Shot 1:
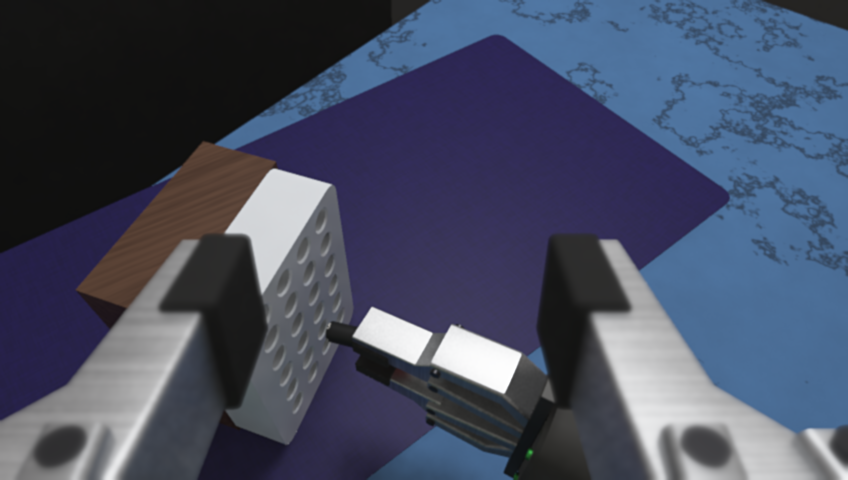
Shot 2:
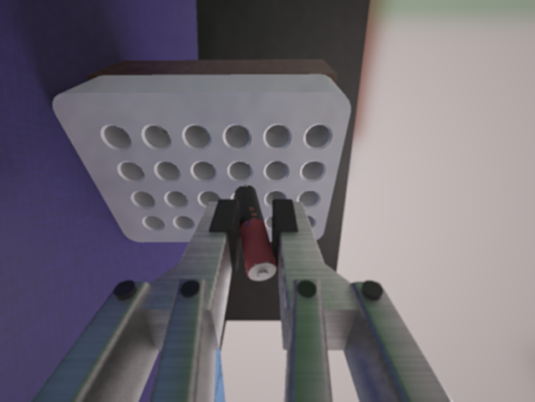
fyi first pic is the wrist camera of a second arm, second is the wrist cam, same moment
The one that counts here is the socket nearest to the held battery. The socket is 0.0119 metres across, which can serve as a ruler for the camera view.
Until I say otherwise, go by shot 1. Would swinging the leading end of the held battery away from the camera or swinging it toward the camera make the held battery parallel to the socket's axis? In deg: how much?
toward, 10°
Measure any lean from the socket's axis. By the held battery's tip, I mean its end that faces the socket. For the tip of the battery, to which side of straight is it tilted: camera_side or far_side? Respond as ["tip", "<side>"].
["tip", "far_side"]
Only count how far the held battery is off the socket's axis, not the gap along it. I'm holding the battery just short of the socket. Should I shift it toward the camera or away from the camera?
I should shift it away from the camera.
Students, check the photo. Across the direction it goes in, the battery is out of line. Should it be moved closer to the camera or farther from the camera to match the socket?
Farther
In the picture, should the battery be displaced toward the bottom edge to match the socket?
Yes
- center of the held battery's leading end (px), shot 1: [330, 331]
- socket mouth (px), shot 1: [298, 324]
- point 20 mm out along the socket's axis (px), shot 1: [333, 335]
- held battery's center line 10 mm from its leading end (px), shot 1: [347, 335]
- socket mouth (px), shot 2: [240, 172]
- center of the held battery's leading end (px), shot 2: [245, 193]
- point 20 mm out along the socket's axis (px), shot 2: [236, 195]
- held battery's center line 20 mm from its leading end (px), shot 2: [251, 222]
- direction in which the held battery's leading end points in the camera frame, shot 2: [-0.19, -0.62, 0.76]
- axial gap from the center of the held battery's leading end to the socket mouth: 18.4 mm
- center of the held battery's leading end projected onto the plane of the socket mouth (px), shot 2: [247, 172]
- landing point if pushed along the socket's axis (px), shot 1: [296, 320]
